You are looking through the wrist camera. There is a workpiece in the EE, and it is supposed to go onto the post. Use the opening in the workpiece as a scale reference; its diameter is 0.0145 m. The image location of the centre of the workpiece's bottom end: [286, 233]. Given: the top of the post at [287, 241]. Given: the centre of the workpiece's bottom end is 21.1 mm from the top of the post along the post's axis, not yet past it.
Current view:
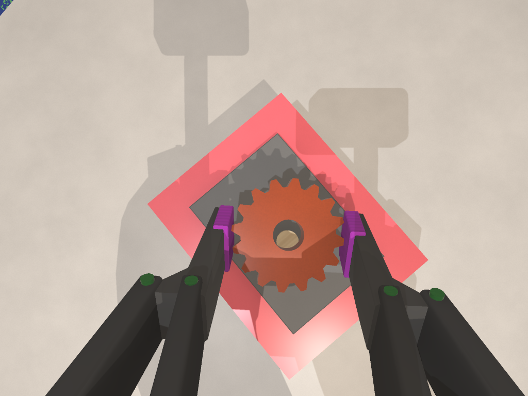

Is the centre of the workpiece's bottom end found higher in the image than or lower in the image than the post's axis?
higher
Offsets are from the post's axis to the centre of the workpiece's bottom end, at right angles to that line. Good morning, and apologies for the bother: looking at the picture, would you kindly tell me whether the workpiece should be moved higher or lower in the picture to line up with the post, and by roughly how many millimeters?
Lower, by 5 mm
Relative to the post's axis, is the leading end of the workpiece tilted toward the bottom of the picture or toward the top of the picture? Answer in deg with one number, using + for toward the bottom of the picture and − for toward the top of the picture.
-3.7
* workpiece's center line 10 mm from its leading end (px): [288, 234]
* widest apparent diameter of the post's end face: 22 px
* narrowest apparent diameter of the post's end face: 22 px
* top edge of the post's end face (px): [287, 230]
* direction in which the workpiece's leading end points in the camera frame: [-0.03, 0.02, 1.00]
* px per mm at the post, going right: 1.8
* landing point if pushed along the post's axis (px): [285, 232]
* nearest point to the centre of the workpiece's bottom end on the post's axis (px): [288, 242]
